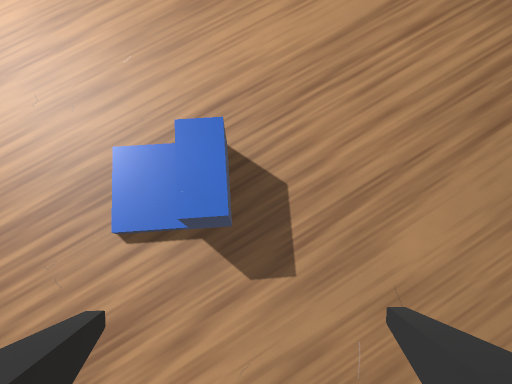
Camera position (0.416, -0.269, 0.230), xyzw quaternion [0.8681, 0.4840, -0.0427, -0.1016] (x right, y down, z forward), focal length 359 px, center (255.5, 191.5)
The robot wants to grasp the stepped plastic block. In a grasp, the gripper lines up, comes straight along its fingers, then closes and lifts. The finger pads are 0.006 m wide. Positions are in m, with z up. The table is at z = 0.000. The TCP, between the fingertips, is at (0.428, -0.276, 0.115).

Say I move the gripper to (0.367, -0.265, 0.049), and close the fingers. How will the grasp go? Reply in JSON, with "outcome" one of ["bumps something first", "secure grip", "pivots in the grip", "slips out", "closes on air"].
{"outcome": "closes on air"}

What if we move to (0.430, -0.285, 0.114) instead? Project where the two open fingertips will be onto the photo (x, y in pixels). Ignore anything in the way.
(84, 342) and (367, 338)
